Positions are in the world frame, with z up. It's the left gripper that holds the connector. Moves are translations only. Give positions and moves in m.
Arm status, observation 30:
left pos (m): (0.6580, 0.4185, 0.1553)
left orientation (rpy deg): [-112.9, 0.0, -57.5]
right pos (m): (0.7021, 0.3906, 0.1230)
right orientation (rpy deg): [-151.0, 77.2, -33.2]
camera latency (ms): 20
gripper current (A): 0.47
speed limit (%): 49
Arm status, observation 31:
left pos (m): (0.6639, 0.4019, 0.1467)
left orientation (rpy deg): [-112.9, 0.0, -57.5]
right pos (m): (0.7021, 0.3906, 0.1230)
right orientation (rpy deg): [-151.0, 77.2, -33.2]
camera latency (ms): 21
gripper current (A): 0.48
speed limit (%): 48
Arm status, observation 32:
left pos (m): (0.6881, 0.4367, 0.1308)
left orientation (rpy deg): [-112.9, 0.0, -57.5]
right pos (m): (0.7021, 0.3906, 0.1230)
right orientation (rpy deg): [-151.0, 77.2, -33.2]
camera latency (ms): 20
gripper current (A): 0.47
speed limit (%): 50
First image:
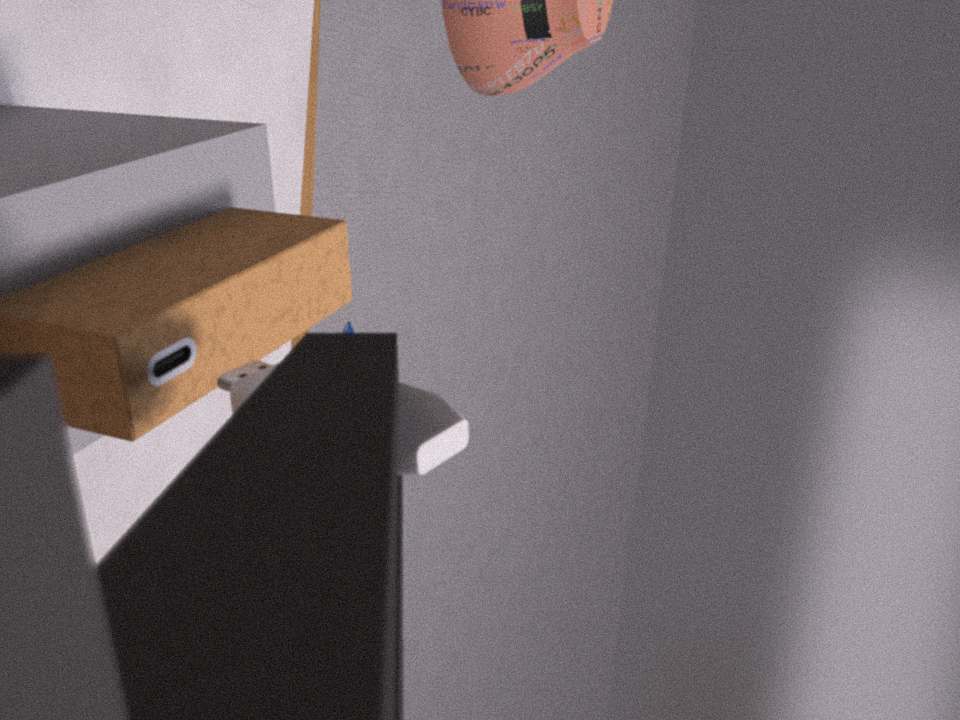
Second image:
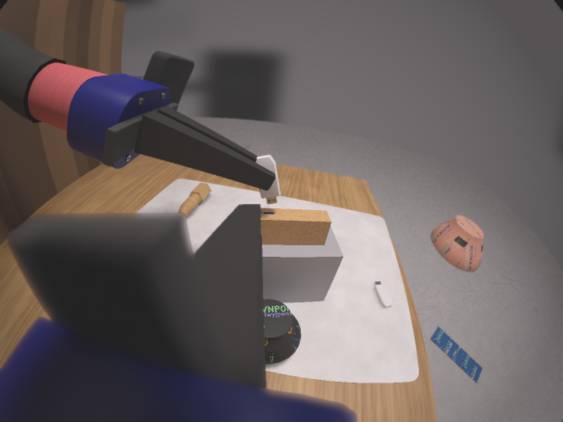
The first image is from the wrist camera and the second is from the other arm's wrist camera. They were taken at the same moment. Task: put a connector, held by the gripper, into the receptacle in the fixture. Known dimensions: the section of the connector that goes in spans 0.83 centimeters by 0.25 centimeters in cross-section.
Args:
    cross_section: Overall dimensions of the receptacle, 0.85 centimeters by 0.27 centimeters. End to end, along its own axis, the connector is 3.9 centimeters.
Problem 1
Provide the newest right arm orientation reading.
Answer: [-151.0, 77.2, -33.2]
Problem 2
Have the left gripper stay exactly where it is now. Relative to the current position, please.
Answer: (0.0000, 0.0000, 0.0000)
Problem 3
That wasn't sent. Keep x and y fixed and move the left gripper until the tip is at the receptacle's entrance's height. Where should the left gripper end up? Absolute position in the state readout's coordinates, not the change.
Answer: (0.6881, 0.4367, 0.1203)
